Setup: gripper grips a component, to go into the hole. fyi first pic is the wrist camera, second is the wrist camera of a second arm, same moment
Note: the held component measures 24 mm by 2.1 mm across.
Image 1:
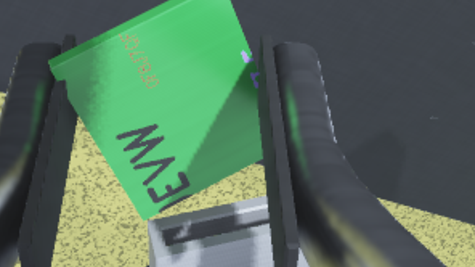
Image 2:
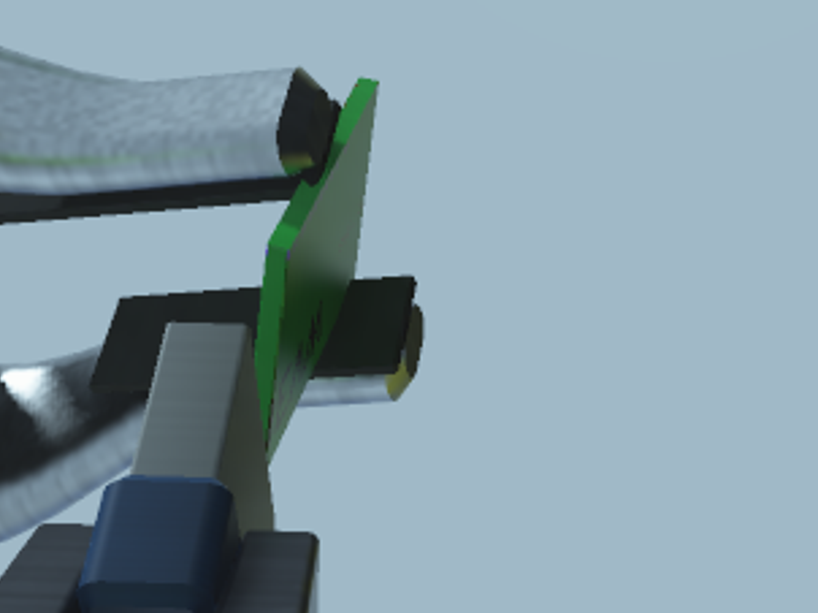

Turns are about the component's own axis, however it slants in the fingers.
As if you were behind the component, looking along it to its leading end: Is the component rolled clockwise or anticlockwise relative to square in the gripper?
anticlockwise
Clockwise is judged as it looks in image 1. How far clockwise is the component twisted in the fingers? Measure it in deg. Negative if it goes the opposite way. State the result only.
-19
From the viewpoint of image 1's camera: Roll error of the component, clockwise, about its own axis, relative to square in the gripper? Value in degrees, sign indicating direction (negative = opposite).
-19
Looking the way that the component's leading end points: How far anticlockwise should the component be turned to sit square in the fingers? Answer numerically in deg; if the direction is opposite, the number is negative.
-19
